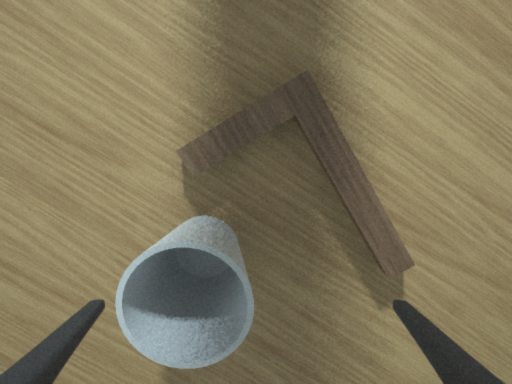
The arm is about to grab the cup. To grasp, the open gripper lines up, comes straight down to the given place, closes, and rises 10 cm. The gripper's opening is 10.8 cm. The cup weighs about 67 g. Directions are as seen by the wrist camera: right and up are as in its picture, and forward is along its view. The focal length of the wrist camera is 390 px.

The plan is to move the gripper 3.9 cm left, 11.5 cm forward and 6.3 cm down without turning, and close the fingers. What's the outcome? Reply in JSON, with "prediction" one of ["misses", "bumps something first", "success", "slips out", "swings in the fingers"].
{"prediction": "misses"}

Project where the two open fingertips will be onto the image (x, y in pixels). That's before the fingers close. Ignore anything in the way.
(113, 348) and (275, 348)
